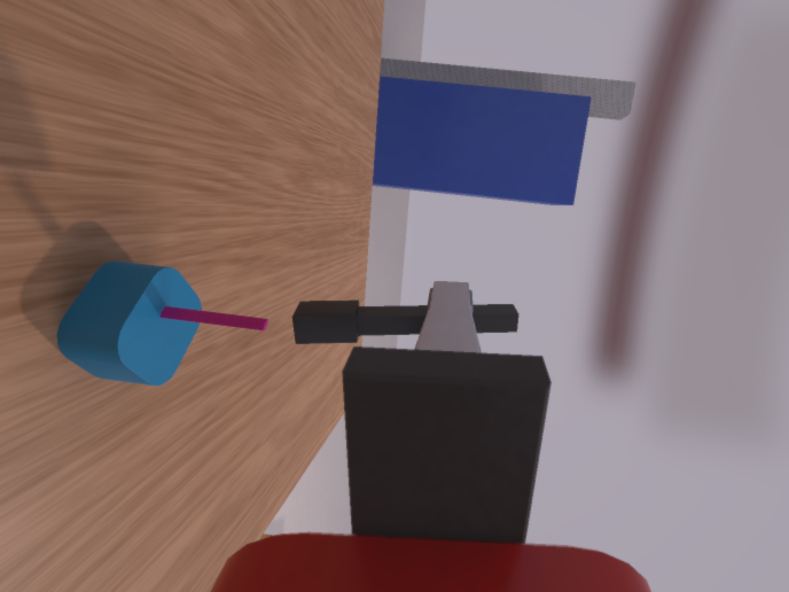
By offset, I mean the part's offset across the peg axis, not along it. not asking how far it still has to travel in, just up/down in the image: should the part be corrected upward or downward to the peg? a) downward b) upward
a
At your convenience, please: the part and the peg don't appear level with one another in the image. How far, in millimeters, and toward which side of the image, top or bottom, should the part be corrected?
Toward the bottom, 2.5 mm
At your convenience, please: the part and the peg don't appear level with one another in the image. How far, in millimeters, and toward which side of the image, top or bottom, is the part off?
Toward the top, 2.5 mm
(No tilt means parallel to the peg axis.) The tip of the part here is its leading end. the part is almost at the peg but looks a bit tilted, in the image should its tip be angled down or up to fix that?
its tip should be angled up.
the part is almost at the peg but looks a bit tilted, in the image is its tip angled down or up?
its tip is angled down.
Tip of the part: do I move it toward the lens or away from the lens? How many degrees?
Away from the lens, 8°
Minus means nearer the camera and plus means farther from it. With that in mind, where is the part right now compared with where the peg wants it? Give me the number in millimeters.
+6.7 mm
